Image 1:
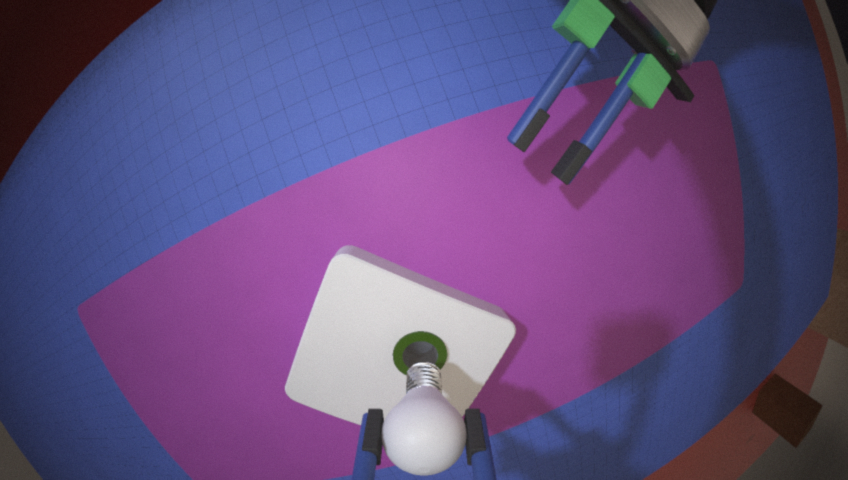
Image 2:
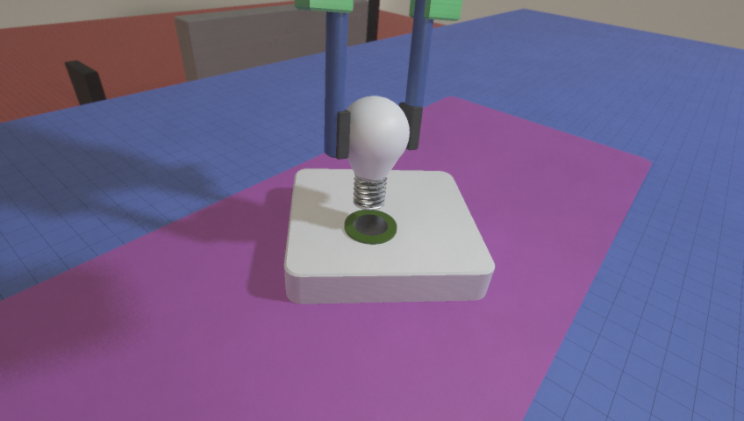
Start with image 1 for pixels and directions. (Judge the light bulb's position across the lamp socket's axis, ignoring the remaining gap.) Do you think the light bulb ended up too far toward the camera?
No

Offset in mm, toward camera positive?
-2 mm

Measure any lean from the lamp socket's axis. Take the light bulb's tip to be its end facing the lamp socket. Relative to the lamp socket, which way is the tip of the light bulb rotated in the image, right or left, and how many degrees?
Right, 6 degrees

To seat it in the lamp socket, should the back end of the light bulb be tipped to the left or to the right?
right

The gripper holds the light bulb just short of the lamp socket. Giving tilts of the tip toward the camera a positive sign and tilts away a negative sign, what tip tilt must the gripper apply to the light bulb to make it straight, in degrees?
-8°
